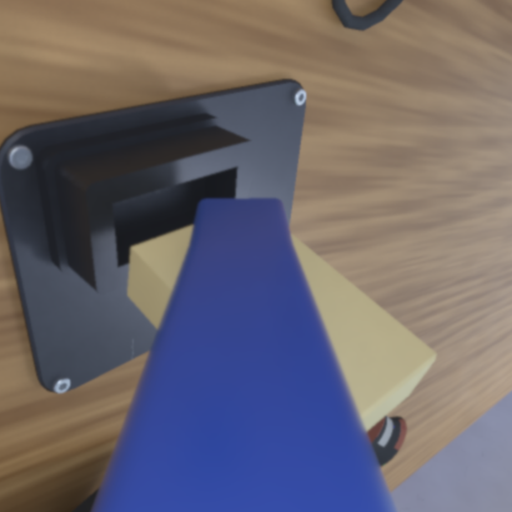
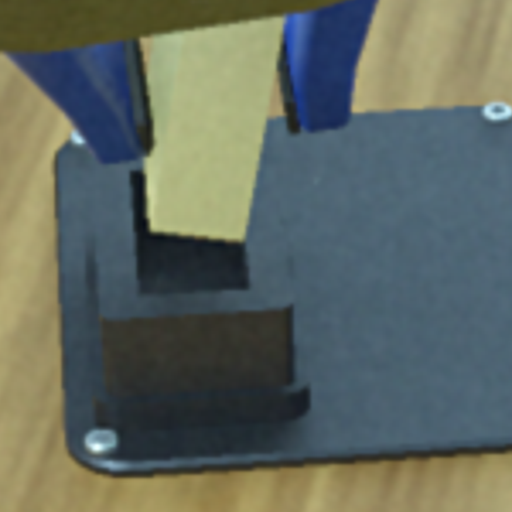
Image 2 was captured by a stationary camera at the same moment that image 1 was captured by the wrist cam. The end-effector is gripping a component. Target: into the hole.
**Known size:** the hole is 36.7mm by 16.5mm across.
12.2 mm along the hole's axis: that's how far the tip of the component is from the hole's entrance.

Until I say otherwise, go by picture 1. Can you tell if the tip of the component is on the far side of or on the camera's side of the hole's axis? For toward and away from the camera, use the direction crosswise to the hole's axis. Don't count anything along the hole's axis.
Camera's side
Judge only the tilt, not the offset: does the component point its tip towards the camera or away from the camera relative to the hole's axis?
Towards
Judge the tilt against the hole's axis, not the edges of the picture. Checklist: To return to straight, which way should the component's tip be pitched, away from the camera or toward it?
The tip should be pitched 8° away from the camera.
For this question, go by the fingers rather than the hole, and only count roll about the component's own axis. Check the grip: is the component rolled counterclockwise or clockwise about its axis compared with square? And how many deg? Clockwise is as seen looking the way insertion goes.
0°
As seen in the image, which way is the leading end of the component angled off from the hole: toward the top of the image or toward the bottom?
top
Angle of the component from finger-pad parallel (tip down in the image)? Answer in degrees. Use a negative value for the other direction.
-18
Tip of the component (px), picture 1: (191, 245)
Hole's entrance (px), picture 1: (180, 214)
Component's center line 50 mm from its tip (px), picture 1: (358, 404)
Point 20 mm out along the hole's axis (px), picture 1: (235, 248)
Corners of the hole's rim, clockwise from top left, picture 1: (112, 203), (237, 166), (233, 223), (117, 267)
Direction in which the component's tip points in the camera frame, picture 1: [-0.65, -0.62, 0.45]
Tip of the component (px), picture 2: (190, 179)
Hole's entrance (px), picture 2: (188, 228)
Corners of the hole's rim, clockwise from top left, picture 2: (129, 170), (236, 164), (250, 289), (138, 296)
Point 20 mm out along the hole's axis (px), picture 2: (181, 112)
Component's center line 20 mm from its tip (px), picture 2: (211, 60)
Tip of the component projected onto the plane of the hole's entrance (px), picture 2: (194, 249)
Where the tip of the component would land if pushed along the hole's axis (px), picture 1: (159, 224)
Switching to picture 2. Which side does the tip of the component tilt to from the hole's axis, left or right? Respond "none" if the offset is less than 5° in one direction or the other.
Left
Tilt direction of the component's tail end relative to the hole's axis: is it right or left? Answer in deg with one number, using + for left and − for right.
-12
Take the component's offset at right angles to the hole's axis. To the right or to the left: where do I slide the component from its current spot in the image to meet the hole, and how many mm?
To the left, 0.7 mm
